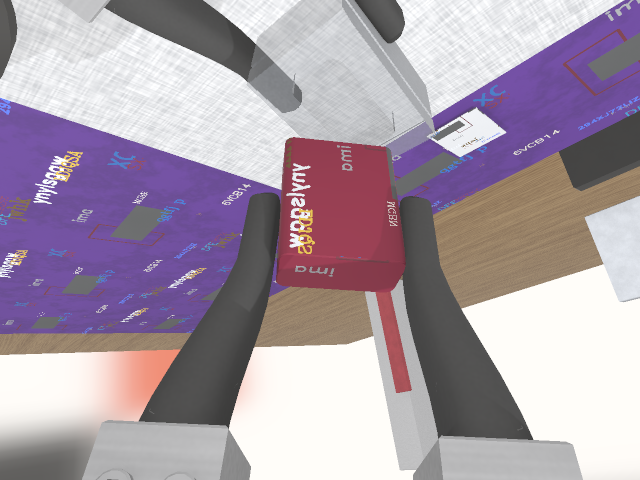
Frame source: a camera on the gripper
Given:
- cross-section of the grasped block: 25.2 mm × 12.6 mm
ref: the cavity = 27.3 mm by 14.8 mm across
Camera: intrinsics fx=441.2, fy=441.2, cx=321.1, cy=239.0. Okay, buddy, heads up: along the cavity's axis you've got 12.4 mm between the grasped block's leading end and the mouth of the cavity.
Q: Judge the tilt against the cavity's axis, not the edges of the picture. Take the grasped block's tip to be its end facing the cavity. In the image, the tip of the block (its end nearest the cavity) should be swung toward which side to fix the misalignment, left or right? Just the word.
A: right

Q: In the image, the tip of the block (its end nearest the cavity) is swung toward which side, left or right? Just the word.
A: left

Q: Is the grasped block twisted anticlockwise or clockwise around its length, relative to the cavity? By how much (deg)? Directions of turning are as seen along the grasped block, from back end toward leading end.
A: 43° anticlockwise

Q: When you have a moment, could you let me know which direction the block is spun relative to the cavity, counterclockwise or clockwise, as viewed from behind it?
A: Counterclockwise

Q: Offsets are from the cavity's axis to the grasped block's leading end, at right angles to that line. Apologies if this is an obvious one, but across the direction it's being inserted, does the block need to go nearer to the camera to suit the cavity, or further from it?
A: nearer

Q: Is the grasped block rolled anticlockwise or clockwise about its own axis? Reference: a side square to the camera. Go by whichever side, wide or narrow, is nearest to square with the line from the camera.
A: Clockwise

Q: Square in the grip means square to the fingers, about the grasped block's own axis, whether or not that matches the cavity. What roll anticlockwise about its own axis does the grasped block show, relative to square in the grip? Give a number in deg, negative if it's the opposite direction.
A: -9

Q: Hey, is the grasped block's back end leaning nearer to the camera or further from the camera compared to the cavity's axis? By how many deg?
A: 3° further

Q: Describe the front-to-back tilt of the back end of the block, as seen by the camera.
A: Leaning away from the camera
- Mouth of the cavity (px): [345, 111]
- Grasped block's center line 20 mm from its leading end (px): [338, 226]
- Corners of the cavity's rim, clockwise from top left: [286, 89], [335, 53], [399, 131], [353, 157]
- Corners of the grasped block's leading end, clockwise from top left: [285, 135], [393, 146], [379, 182], [282, 173]
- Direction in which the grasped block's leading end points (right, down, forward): [-0.01, -0.82, 0.57]
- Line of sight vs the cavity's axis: 36°
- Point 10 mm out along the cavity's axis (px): [345, 137]
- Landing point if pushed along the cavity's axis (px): [336, 128]
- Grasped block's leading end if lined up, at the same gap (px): [345, 144]
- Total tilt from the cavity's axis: 3°
